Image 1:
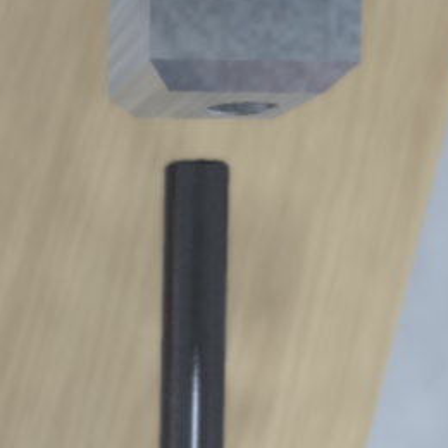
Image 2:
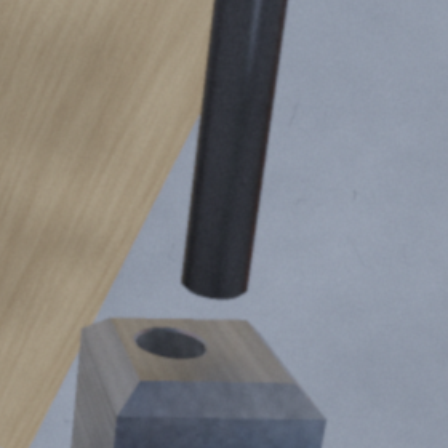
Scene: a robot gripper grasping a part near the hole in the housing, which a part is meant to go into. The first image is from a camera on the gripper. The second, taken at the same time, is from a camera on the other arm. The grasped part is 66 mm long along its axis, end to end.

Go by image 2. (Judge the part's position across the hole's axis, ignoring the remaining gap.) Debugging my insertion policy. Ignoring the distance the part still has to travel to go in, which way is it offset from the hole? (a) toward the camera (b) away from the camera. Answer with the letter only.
b

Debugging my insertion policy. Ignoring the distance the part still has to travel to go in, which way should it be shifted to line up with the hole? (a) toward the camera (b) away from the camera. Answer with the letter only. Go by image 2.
a

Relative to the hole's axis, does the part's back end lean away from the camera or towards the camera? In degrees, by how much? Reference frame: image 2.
1 degree away

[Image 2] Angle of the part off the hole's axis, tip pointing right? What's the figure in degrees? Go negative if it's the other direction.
0

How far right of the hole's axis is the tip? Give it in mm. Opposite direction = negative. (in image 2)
3.2

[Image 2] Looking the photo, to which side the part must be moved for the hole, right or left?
Left
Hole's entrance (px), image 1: [242, 108]
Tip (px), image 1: [196, 162]
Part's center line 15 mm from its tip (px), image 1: [193, 316]
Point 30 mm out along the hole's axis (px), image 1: [239, 421]
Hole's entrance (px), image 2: [171, 342]
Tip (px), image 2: [213, 289]
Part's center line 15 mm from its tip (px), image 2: [233, 136]
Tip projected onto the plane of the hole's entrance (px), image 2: [207, 336]
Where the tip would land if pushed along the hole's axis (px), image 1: [197, 111]
